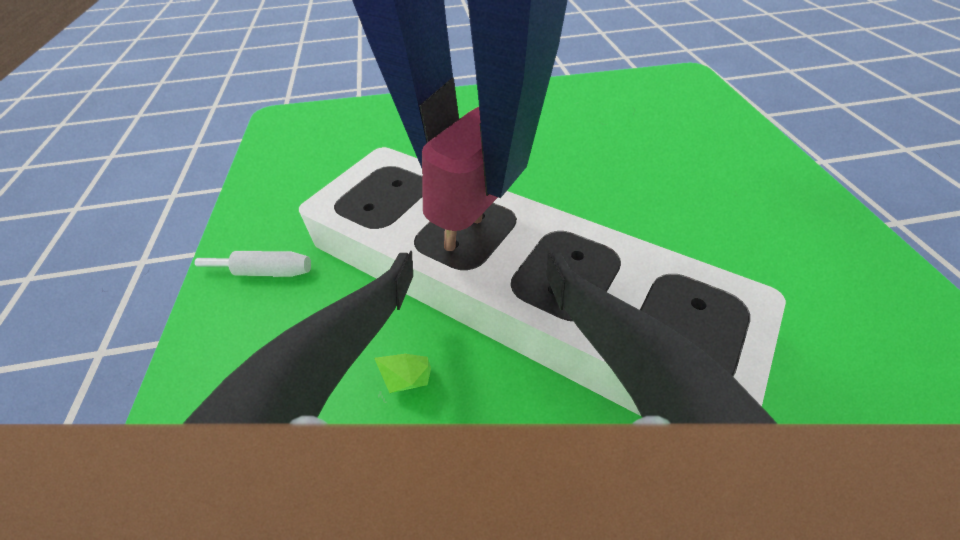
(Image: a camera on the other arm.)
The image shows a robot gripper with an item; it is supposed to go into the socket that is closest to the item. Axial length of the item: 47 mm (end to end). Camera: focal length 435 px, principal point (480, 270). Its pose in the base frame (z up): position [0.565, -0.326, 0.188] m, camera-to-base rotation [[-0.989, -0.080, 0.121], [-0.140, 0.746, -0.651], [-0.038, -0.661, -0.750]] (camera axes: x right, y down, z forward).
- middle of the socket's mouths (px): (466, 229)
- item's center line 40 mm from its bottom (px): (471, 148)
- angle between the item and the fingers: 10 degrees
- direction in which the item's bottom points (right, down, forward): [-0.10, 0.63, 0.77]
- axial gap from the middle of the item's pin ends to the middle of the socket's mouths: 1.1 mm
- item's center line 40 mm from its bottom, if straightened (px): (455, 145)
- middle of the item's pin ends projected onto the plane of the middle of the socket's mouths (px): (463, 235)

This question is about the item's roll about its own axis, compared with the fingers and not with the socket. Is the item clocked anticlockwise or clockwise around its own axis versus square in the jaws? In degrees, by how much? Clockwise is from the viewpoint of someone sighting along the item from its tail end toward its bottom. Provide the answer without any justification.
0 degrees

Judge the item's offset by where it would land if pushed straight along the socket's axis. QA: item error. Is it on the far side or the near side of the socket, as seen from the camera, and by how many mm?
Near side, 3.2 mm

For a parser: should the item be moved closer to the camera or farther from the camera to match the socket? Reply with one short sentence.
It should be moved farther from the camera.

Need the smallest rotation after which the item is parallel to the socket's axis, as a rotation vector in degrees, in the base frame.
[1, 8, 0]

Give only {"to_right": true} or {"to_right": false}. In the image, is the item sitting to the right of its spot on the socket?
{"to_right": false}

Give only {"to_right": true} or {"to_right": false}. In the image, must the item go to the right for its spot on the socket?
{"to_right": true}

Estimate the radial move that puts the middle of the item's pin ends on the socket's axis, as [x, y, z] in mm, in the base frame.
[-0.5, -3.4, 0.0]

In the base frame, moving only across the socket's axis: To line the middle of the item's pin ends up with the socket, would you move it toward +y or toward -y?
-y

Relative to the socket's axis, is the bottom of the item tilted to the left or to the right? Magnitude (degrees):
left, 8 degrees

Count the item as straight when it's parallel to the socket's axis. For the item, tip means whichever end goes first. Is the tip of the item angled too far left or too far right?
Too far left

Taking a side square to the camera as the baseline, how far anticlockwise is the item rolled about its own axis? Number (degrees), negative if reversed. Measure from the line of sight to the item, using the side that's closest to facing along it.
-30

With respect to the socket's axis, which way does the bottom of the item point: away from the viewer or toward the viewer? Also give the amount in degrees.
away, 3 degrees

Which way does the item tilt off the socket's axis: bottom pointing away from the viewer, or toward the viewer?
away
